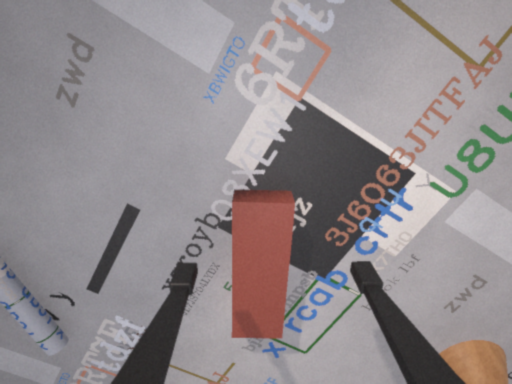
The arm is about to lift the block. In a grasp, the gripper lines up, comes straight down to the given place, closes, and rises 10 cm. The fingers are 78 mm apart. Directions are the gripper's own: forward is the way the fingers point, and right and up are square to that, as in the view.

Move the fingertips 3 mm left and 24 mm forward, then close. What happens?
The fingers miss it, and close on air.

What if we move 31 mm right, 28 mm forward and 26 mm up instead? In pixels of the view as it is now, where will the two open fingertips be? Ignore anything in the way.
(257, 198) and (395, 197)

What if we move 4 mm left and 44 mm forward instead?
(203, 224) and (322, 223)

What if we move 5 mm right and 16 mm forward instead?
(212, 249) and (350, 248)
